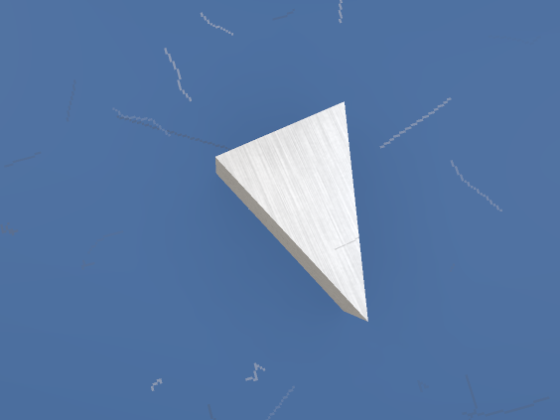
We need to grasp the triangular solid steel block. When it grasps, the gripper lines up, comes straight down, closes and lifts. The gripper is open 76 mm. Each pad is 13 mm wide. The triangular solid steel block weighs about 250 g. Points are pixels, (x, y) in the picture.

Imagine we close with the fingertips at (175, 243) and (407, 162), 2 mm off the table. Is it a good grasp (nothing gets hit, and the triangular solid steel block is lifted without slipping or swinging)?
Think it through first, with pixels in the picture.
Way in: clear.
The fingers overlap it by 29 mm from their tips.
Width at the pads: 28 mm
Once gripped, the pads press on it about 20° from head-on.
Weight: about 250 g
Center of mass: (300, 197), 1 mm horizontally from the middle of where it's gripped
The pads can hold that.
Answer: Yes.
